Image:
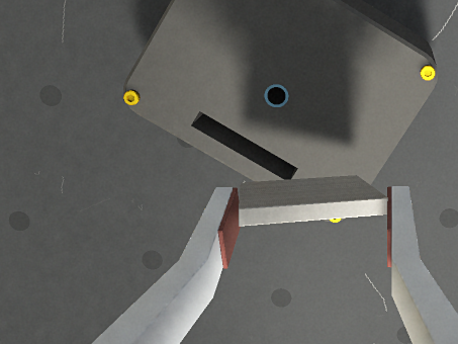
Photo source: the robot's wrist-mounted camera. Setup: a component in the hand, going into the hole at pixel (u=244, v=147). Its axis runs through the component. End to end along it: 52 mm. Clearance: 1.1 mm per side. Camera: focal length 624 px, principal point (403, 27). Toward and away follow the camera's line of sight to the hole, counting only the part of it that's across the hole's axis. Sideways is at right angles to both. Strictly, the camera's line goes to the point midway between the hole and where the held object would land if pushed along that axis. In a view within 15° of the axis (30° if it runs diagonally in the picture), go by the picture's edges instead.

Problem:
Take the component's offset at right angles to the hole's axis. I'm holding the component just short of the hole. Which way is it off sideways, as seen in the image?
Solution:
Right.
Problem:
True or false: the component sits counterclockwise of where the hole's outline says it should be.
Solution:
True.
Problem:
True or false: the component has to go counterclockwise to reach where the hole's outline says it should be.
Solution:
False.
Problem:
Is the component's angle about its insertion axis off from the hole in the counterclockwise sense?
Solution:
Yes.
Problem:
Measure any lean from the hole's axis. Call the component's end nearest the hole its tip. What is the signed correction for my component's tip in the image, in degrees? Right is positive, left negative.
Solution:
5°
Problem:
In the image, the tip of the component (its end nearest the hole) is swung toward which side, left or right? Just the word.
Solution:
left
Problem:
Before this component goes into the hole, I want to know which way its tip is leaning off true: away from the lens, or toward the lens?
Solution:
Away from the lens
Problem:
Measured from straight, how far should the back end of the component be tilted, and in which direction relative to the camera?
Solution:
20°, away from the camera
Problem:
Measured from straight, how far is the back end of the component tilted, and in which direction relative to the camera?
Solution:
20°, toward the camera
